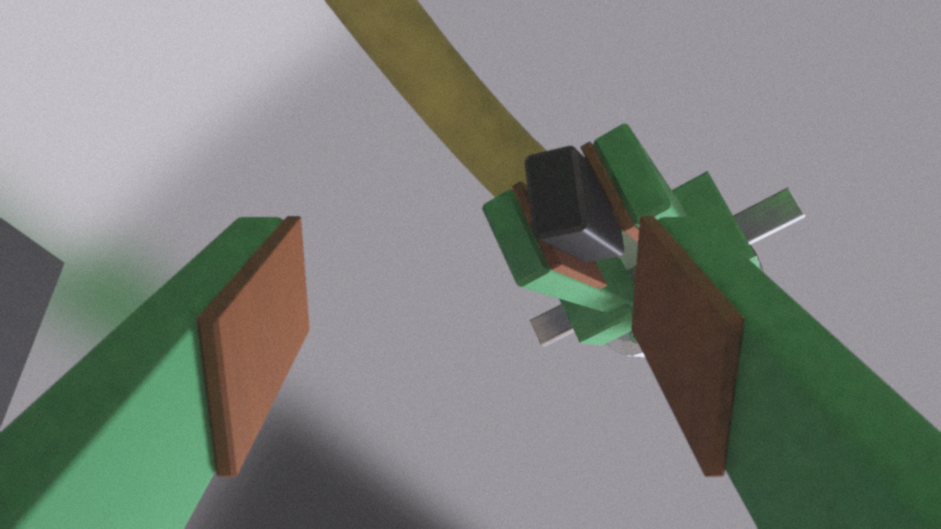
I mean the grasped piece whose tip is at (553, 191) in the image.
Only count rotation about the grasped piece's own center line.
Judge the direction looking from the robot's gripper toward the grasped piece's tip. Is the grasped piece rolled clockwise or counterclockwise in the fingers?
Counterclockwise
